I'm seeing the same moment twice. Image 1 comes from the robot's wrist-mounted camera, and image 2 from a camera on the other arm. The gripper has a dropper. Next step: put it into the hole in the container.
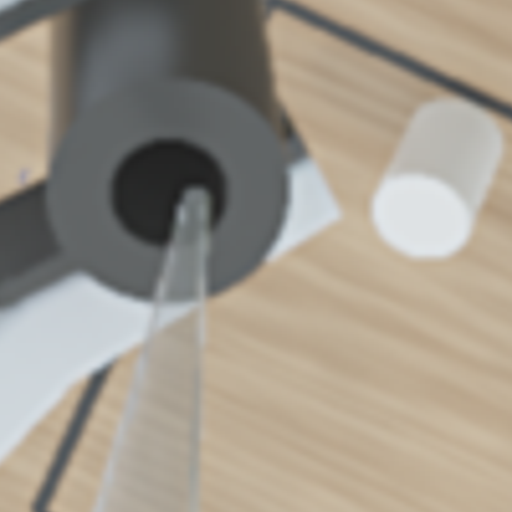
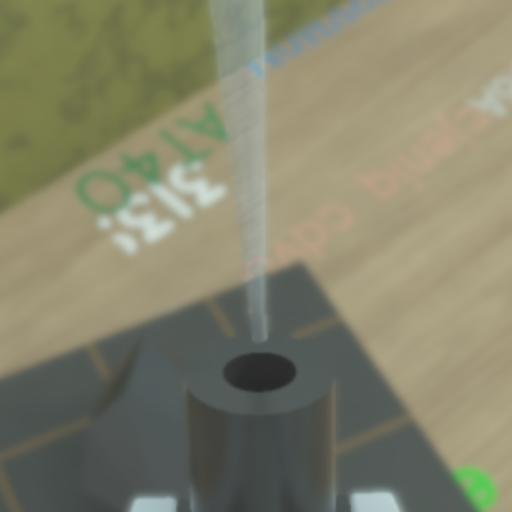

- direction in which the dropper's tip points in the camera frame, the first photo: [0.14, -0.35, 0.93]

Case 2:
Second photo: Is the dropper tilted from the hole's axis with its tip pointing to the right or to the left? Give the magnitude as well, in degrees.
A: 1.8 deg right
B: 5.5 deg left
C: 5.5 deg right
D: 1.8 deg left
A
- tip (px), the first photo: (196, 199)
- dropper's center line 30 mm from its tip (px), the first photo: (156, 458)

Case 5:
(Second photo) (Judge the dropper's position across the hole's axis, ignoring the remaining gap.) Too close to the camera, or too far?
Too far.

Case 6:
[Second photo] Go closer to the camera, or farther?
Closer.
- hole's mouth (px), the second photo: (259, 371)
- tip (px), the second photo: (259, 338)
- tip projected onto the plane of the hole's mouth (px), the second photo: (259, 362)
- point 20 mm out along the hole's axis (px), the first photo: (179, 350)
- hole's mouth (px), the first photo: (169, 193)
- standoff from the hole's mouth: 2 mm
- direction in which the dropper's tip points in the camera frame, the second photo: [0.07, 0.86, 0.50]
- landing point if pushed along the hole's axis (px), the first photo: (194, 182)

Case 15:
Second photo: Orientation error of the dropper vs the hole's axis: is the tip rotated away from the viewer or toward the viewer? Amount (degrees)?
away, 5.0 deg

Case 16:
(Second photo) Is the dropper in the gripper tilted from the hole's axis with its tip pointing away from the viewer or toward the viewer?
away
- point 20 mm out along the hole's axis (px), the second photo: (253, 156)

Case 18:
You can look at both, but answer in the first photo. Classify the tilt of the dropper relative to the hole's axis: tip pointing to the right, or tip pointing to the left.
right

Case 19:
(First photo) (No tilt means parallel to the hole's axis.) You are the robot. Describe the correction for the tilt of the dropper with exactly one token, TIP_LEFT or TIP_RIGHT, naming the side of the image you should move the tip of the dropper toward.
TIP_LEFT

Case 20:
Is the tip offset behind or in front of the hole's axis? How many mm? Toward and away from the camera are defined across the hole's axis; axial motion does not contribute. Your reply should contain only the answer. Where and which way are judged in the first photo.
in front, 1 mm

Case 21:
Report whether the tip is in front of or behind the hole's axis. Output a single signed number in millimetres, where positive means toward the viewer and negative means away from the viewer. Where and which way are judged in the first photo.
1
